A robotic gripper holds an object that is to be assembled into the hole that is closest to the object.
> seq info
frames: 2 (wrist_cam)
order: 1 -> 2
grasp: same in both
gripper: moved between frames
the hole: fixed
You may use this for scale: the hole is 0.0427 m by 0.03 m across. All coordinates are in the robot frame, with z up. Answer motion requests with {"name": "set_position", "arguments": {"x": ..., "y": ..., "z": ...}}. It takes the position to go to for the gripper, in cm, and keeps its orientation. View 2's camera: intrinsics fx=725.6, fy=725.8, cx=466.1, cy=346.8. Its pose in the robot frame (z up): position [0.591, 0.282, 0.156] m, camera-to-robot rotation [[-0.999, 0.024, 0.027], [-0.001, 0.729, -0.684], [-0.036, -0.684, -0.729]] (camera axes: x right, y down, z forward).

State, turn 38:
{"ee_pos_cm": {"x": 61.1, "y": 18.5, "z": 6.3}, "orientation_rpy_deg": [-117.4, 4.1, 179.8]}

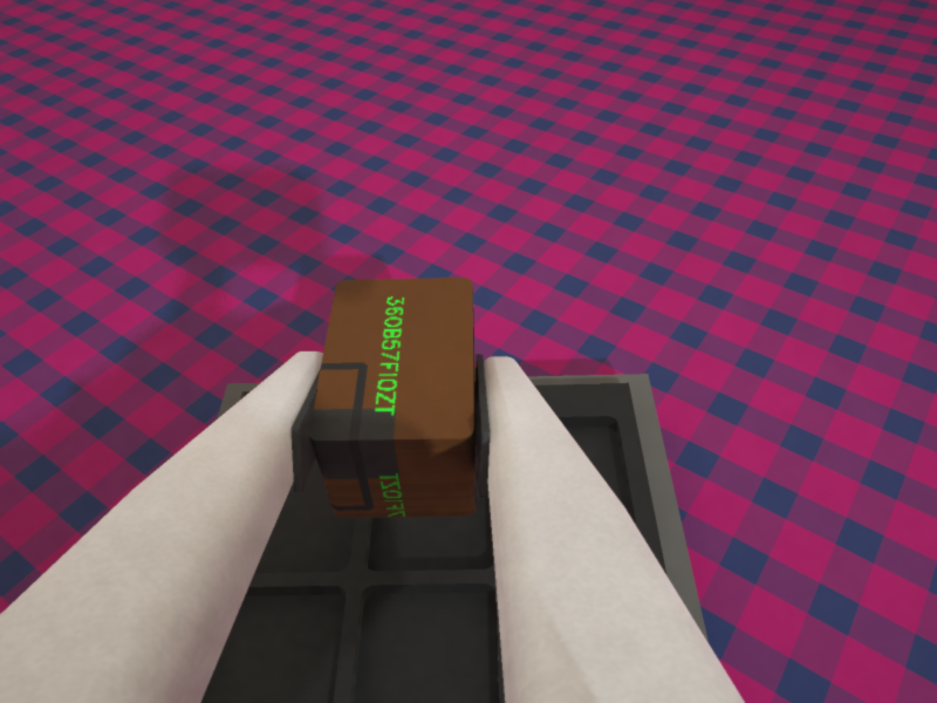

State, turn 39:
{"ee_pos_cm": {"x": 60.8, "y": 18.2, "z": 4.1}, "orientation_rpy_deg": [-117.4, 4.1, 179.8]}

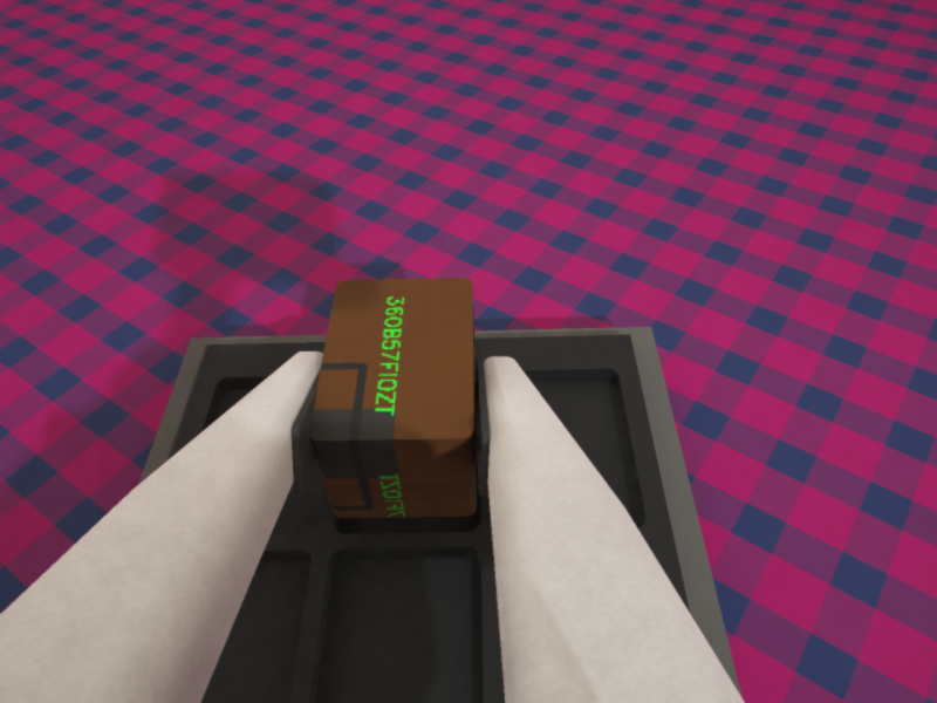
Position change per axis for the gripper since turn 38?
{"x": -0.3, "y": -0.3, "z": -2.2}

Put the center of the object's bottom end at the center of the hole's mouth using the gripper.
{"name": "set_position", "arguments": {"x": 60.8, "y": 18.1, "z": 3.5}}
